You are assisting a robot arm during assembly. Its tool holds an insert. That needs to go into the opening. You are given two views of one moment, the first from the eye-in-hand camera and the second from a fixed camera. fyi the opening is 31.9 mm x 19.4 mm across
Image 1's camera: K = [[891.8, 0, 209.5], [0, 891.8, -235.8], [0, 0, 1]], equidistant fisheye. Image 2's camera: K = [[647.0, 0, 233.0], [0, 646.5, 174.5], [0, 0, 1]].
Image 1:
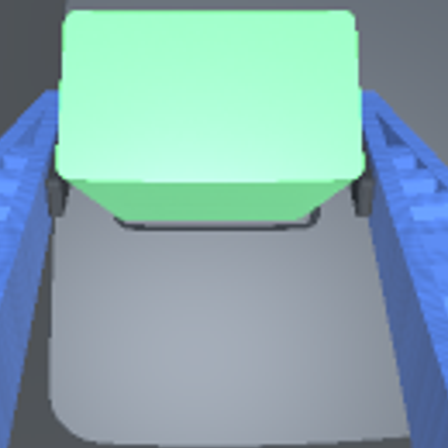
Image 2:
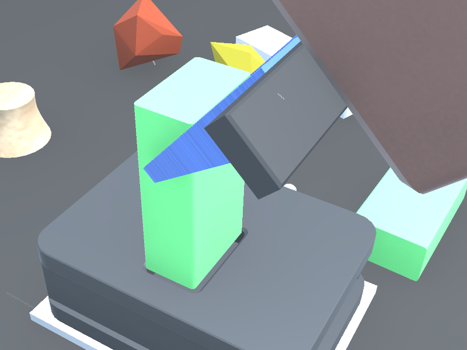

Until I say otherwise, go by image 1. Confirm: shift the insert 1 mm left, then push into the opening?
No. That move goes the wrong way. Move the insert 1 mm right. Then guide it straight in.
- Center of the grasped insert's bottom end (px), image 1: (209, 167)
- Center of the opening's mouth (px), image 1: (216, 168)
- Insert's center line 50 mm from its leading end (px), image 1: (209, 112)
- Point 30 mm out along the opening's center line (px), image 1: (218, 140)
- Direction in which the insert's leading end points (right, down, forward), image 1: [0.00, 0.55, 0.84]
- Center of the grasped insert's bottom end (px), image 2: (195, 248)
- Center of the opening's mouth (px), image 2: (197, 248)
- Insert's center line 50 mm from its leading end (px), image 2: (194, 117)
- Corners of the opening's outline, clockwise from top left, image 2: (197, 210), (247, 230), (196, 292), (143, 268)
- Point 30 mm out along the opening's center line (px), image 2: (196, 175)
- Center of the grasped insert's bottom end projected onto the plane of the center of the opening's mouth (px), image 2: (195, 251)
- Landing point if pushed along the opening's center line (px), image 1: (209, 168)
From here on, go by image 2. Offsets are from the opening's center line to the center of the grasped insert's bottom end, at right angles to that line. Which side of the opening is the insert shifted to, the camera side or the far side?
The camera side, 1 mm.
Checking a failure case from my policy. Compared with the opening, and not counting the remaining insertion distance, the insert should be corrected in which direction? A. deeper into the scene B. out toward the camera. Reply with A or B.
A
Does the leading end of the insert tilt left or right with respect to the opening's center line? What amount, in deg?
0°
